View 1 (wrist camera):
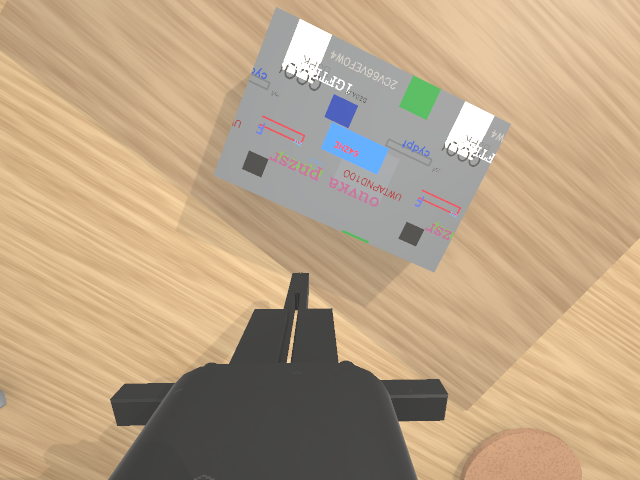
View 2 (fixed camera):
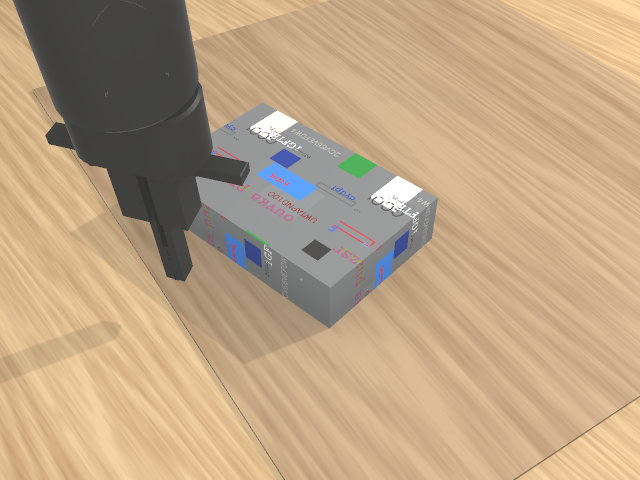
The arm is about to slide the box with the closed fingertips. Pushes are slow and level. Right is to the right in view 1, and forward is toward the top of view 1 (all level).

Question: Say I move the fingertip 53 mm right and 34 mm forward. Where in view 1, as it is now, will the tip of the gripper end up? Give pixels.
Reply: (390, 223)

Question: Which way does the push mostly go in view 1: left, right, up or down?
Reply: right

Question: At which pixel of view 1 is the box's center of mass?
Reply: (356, 155)

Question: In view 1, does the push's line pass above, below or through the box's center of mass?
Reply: Below it

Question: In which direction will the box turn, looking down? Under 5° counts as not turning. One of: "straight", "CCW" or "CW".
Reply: CCW

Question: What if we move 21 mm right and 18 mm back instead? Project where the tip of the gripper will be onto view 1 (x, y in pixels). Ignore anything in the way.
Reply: (335, 308)

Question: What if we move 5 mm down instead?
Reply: (301, 278)
